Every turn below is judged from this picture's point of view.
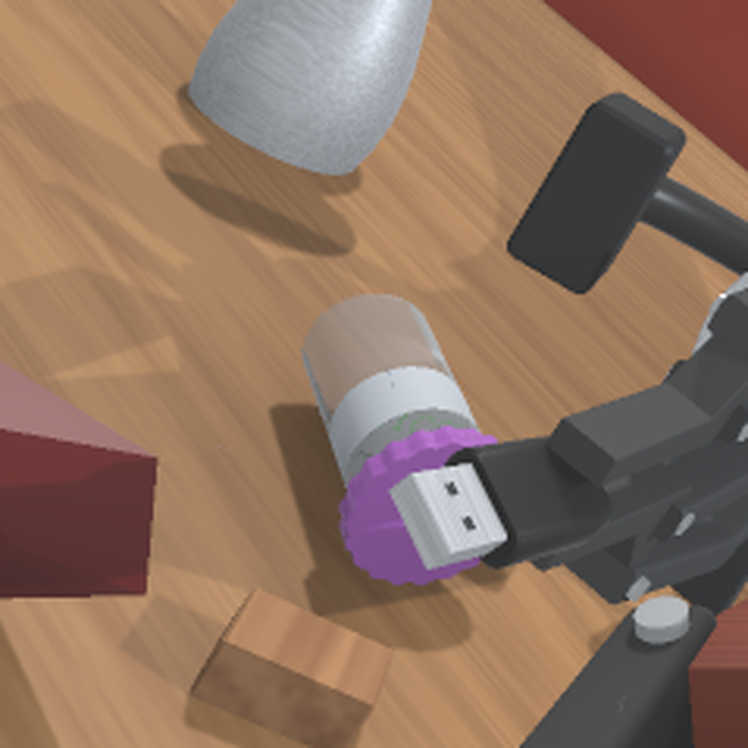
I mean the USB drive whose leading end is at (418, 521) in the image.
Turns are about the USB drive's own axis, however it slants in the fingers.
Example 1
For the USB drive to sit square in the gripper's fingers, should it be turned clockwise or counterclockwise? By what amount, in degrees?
21 degrees counterclockwise
